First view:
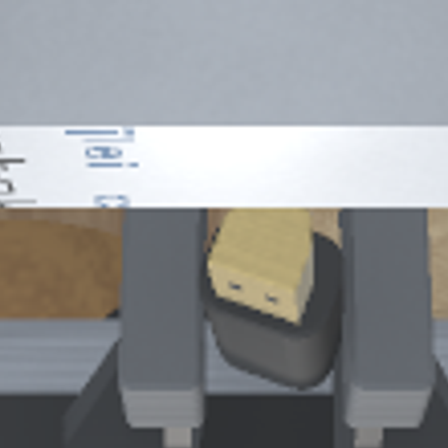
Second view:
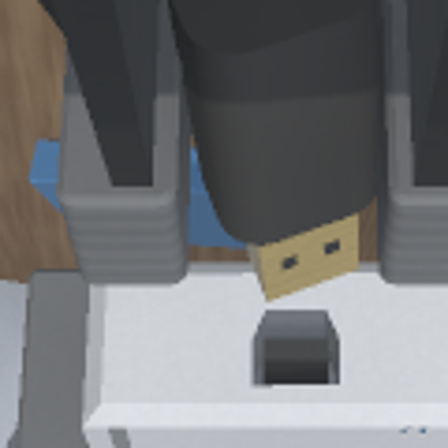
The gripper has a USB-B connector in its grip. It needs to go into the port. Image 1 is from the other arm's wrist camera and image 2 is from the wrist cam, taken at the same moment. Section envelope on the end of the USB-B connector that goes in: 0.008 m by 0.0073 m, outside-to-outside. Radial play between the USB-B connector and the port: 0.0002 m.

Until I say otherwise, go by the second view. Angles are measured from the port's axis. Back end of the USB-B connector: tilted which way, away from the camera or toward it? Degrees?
Away from the camera, 5°
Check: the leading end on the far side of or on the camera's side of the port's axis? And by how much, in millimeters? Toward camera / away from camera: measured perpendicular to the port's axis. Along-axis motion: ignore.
0.0 mm
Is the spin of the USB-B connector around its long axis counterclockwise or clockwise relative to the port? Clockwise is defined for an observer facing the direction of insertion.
counterclockwise
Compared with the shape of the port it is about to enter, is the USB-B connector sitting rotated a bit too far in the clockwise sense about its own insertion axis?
No
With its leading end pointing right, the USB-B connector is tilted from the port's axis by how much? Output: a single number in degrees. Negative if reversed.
3
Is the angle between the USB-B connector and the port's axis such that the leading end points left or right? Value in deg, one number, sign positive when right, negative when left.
3
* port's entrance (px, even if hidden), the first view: (268, 122)
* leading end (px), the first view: (265, 238)
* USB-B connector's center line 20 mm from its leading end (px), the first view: (274, 293)
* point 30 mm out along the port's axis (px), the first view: (264, 260)
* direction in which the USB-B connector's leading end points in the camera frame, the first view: [-0.05, -0.39, -0.92]
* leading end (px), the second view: (297, 249)
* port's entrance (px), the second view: (296, 346)
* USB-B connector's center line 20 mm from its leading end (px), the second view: (284, 121)
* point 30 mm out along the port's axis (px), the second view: (298, 222)
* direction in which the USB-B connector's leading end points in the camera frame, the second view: [0.05, 0.53, 0.85]
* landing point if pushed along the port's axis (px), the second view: (296, 347)
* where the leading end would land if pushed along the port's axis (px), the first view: (268, 122)
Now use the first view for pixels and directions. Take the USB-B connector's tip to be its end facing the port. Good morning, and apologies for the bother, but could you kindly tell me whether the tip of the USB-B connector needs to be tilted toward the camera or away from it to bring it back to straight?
Away
